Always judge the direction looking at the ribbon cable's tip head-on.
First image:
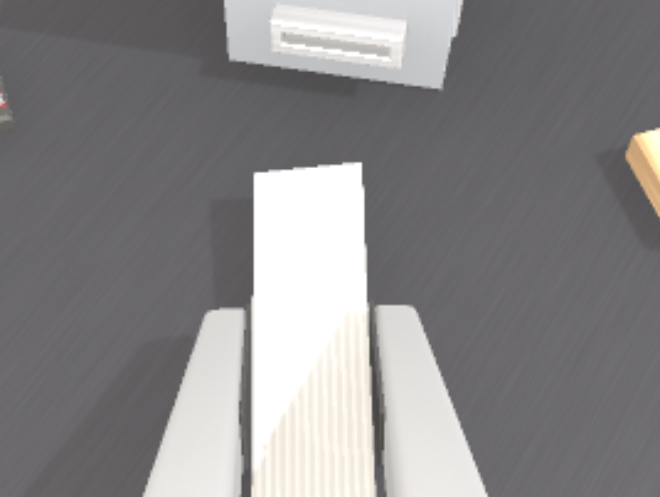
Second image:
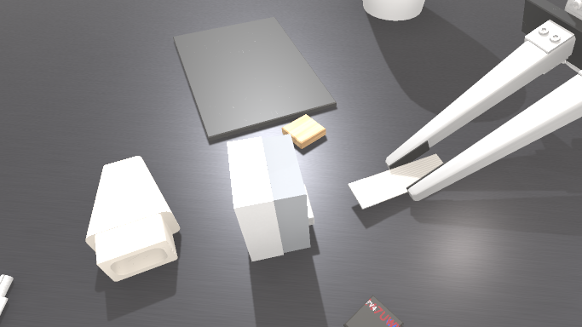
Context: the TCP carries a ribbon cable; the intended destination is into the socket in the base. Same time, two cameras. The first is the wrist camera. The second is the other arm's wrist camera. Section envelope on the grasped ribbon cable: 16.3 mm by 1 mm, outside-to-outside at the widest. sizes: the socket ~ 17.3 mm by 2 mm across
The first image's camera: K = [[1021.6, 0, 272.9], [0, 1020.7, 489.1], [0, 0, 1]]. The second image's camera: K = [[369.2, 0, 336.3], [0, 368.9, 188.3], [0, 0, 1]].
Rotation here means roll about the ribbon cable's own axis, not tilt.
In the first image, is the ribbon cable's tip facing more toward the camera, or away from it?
away
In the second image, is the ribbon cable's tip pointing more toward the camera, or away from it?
toward
